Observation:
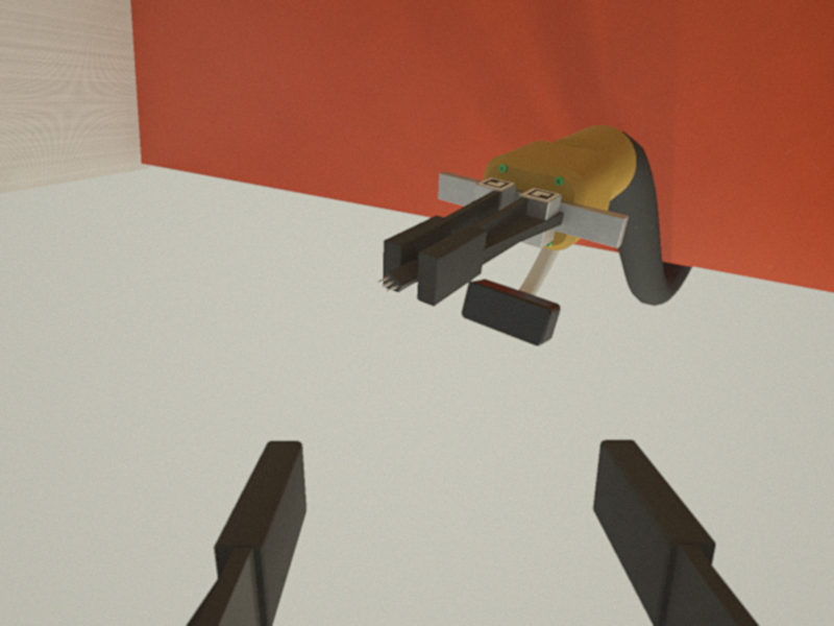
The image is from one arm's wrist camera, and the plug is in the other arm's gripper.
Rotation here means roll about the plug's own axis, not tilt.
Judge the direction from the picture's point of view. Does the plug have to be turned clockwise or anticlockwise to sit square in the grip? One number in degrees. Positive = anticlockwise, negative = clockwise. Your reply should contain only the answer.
28
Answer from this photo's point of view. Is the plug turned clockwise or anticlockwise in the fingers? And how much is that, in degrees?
Clockwise, 28°
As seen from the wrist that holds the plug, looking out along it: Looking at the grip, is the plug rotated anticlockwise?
Yes
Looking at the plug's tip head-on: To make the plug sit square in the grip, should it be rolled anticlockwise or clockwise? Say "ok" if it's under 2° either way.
Anticlockwise
